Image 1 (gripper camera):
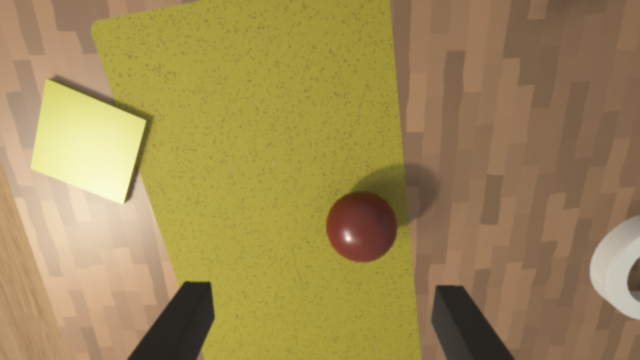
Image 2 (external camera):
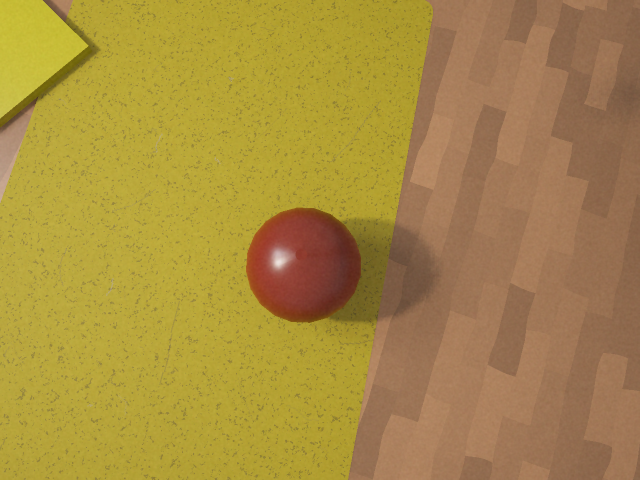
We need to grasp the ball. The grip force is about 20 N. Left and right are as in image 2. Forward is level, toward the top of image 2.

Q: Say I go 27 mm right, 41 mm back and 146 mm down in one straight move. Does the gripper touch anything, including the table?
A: No
